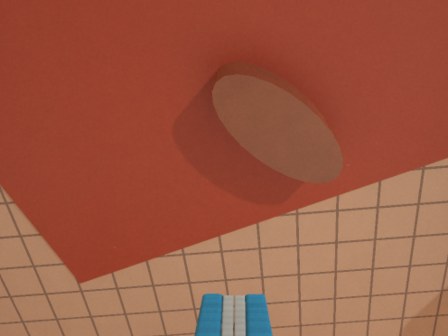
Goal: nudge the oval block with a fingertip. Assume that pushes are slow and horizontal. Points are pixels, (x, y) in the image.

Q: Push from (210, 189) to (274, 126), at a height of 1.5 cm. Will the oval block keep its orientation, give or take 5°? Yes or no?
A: Yes
